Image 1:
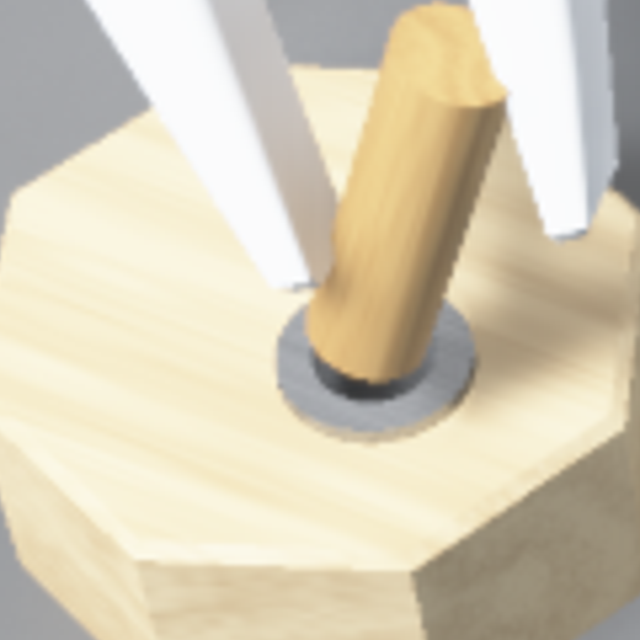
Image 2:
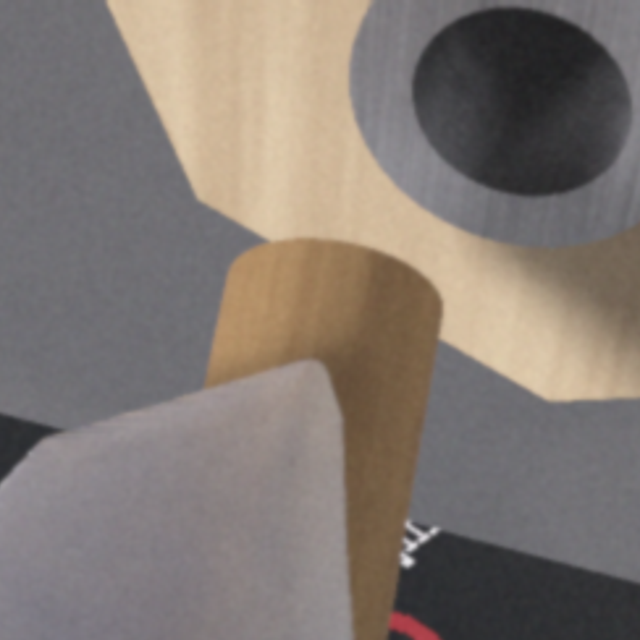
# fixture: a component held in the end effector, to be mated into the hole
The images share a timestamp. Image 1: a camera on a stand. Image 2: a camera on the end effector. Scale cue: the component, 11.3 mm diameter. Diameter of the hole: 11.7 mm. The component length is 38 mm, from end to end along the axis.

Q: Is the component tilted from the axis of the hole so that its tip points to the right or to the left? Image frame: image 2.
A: left

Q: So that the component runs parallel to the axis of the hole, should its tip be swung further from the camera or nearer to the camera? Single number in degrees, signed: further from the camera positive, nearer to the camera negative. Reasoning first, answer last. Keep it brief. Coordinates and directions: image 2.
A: If it were straight, the component would be seen about 46° from end-on
It's seen about 61° from end-on
Its rear end leans 61 - 46 = 15° further from the camera, so its tip points nearer to the camera
Answer: +15

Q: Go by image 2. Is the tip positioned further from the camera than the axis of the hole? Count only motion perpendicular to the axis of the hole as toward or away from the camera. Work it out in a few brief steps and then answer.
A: Image 2: tip at [334, 297], hole at [520, 106]
Image 1: tip at [367, 331], hole at [374, 354]
Let g be the gap along the axis, d the offset away from image 2's camera, and s the offset to the right in image 2
s ≈ -4.9 mm
In image 2 it looks 11.9 mm out along the axis: 0.63 g + 0.78 d + 0.03 s = 11.9
In image 1 it looks 2.1 mm out along the axis: 0.65 g - 0.59 d + 0.47 s = 2.1
Solving: g = 12.0 mm, d = 5.8 mm
Answer: yes
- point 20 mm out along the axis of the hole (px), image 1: [344, 210]
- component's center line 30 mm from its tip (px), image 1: [435, 118]
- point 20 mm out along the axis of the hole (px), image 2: [412, 370]
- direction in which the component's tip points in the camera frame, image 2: [0.19, -0.94, 0.27]
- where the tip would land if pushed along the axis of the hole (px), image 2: [401, 150]
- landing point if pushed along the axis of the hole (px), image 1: [384, 415]
